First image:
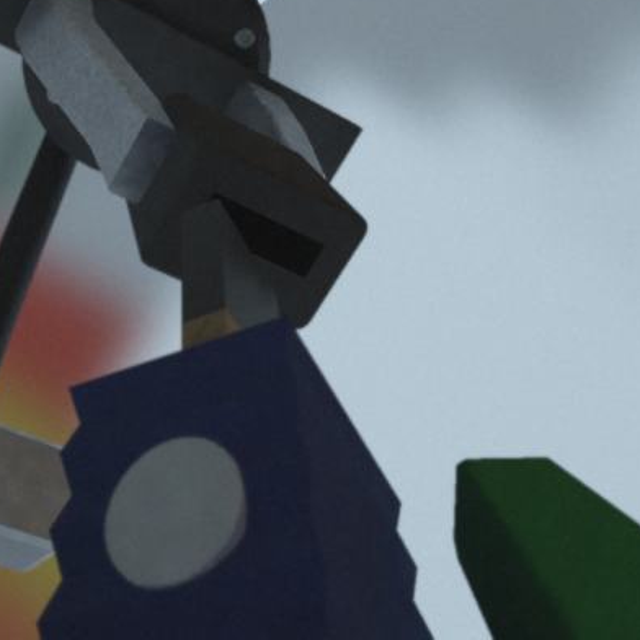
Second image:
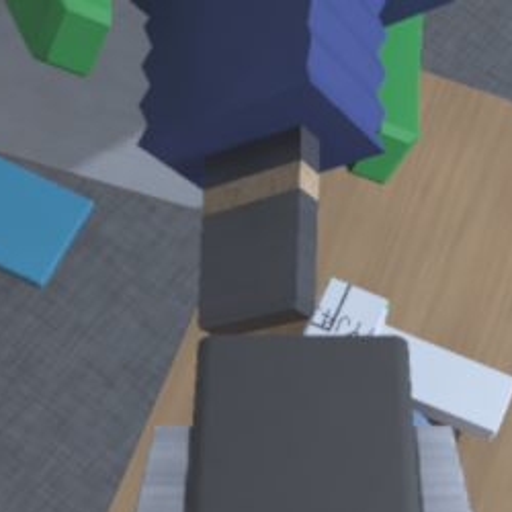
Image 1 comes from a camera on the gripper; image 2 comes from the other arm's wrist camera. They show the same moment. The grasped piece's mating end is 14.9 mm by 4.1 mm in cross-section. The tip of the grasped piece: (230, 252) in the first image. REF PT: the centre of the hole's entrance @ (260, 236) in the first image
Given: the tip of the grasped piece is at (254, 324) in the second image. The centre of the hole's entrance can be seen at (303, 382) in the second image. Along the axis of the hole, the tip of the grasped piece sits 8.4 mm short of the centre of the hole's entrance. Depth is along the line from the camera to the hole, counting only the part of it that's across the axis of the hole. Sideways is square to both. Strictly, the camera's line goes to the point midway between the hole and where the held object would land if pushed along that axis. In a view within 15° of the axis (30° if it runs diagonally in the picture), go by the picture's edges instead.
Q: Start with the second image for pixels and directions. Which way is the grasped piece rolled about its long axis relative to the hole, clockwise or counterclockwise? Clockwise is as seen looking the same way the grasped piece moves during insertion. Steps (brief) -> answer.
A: Across its tip, its midline runs from (209, 334) to (303, 313)
Matched to the hole, that would run from (197, 322) to (312, 325)
So it's rolled about 33° clockwise
So: clockwise

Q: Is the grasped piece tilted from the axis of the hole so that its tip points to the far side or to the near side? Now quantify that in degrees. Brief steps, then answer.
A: Tip at (254, 324)
30 mm back along its center line: (262, 101)
If it were straight, that would be at (260, 155)
The difference has a component of 63.0 px to the near side
At about 6.23 px/mm, that's 63.0 / 6.23 = 10.1 mm
Its tail end leans asin(10.1 / 30) = 20° that way, so its tip points to the far side
So: 20 degrees to the far side

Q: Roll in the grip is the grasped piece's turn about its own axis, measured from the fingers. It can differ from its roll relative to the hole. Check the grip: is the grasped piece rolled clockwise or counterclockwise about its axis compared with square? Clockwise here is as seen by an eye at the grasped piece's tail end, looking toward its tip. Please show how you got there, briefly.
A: Across its tip, its midline runs from (209, 334) to (303, 313)
Square in the fingers, that would run from (227, 340) to (285, 306)
So it's rolled about 24° counterclockwise
So: counterclockwise

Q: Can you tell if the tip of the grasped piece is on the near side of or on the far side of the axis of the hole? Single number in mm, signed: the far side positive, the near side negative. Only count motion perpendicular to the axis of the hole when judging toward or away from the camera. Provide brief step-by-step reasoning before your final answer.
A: The second image: tip at (254, 324), hole at (303, 382)
The first image: tip at (230, 252), hole at (260, 236)
Let g be the gap along the axis, d the offset away from the second image's camera, and s the offset to the right in the second image
s ≈ -5.9 mm
In the second image it looks 7.1 mm out along the axis: 0.79 g - 0.61 d - 0.02 s = 7.1
In the first image it looks -3.7 mm across the axis (right is positive): 0.85 d + 0.52 s = -3.7
Solving: g = 8.3 mm, d = -0.7 mm
So: -0.7
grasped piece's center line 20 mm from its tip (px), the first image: (243, 413)
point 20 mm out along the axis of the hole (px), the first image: (314, 321)
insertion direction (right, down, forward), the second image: [0.00, 0.87, -0.50]
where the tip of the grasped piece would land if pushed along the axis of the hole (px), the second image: (253, 378)
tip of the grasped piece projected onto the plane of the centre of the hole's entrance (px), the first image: (214, 221)

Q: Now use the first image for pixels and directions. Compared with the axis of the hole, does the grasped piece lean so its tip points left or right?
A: right

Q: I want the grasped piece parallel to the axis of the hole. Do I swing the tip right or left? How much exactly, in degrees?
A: 16 degrees left
